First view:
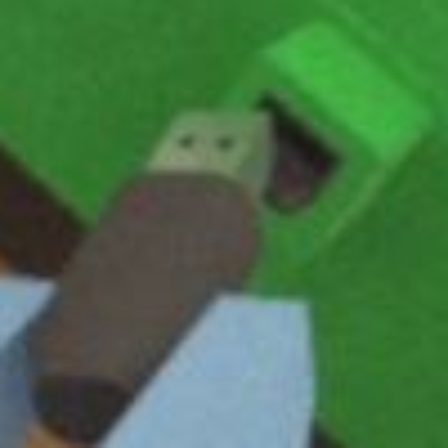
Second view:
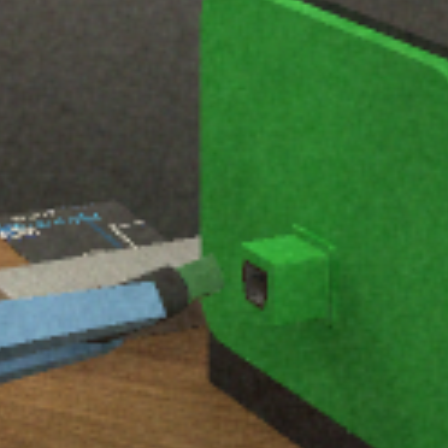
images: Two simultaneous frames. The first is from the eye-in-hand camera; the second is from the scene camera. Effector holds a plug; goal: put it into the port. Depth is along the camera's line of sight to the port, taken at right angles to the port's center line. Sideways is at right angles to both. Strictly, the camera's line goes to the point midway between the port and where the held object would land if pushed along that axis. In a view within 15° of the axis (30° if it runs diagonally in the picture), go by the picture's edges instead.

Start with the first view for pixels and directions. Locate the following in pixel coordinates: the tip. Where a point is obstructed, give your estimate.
(231, 146)
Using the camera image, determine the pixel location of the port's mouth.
(280, 159)
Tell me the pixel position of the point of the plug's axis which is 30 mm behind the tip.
(117, 352)
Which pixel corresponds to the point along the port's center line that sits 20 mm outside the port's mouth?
(179, 233)
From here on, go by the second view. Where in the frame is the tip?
(211, 274)
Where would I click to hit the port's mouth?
(255, 285)
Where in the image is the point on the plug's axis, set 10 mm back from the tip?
(176, 288)
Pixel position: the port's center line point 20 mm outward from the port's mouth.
(171, 299)
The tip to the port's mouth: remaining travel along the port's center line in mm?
9.0 mm
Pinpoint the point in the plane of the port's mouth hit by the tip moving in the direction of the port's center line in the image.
(248, 268)
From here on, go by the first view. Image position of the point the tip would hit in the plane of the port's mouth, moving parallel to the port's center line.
(274, 117)
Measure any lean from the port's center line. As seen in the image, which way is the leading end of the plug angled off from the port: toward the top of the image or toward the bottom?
top
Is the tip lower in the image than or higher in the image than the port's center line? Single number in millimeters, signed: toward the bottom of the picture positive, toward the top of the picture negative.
-3.5
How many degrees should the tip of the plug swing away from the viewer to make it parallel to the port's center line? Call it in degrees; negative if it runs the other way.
0
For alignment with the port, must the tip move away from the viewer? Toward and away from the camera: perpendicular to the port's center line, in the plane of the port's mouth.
Yes
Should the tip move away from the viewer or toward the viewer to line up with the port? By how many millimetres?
Away, 2.0 mm
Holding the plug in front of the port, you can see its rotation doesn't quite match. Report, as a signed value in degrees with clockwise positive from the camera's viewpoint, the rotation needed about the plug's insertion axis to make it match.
+37 degrees
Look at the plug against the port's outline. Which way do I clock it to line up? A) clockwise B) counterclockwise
A
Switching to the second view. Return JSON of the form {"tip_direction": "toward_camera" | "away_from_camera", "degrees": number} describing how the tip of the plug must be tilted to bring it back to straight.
{"tip_direction": "toward_camera", "degrees": 11}
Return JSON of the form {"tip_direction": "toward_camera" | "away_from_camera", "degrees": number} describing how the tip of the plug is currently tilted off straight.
{"tip_direction": "away_from_camera", "degrees": 11}
